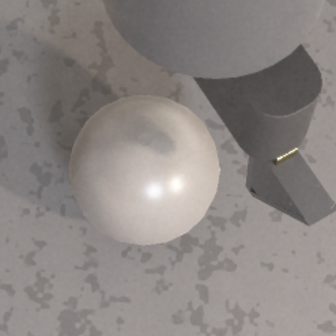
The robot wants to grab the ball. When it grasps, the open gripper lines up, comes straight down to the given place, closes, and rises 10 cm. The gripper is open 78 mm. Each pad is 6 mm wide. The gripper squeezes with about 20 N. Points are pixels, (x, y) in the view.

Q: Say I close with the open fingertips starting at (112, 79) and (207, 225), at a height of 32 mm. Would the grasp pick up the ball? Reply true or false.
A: true
